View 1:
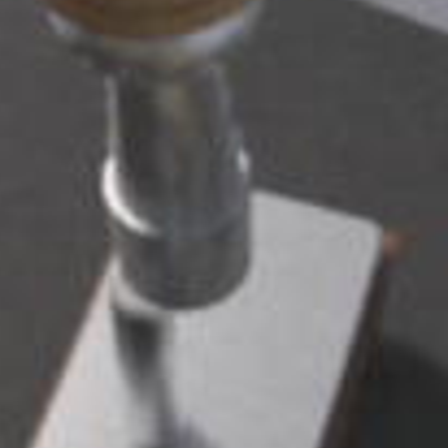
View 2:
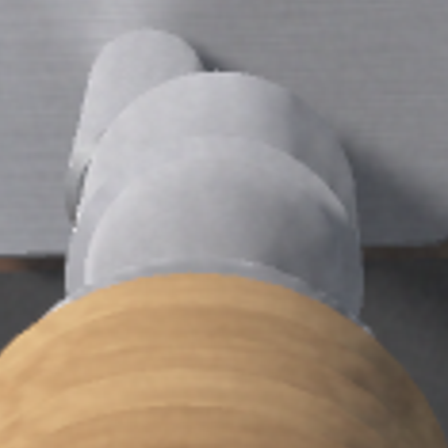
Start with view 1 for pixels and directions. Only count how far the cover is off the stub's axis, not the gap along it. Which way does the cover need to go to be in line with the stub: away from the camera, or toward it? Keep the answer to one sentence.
It needs to go away from the camera.
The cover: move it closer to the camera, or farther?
Farther
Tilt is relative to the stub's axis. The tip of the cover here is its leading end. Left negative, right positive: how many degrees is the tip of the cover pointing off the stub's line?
2°
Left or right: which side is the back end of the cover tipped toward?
Left
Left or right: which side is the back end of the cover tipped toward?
Left
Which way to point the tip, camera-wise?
Toward the camera.
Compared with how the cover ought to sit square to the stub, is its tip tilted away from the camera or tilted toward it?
Away from the camera
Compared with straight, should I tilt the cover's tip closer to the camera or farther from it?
Closer to the camera.
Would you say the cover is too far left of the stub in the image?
No
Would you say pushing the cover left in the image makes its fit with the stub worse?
No
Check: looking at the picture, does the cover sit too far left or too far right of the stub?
Too far right
